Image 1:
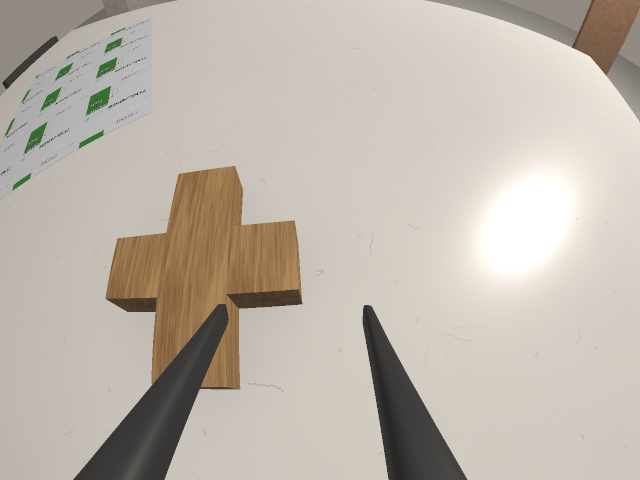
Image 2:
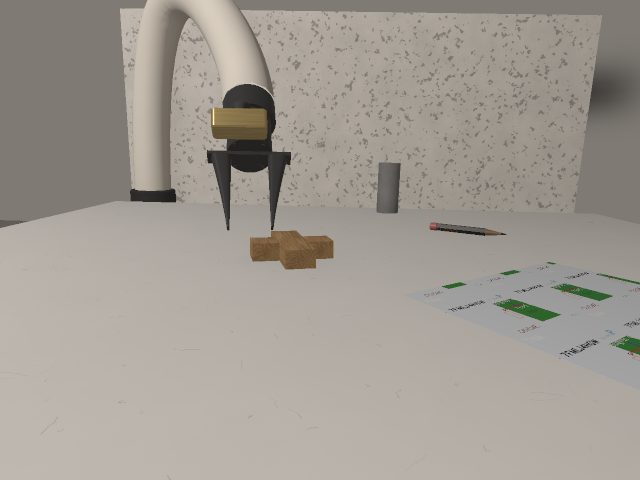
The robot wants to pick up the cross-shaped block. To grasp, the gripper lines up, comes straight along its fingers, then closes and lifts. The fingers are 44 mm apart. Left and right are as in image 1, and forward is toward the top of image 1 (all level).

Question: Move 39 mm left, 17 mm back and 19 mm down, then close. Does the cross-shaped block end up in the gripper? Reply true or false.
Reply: true
